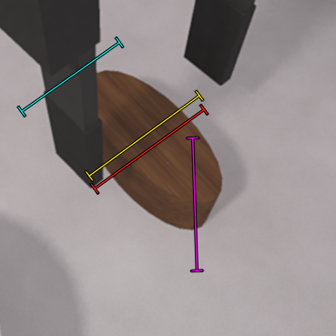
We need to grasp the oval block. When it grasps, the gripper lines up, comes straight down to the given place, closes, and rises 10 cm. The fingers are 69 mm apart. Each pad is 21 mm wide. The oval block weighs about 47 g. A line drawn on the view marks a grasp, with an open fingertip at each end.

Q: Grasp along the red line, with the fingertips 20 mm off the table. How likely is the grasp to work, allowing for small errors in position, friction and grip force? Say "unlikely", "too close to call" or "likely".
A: likely
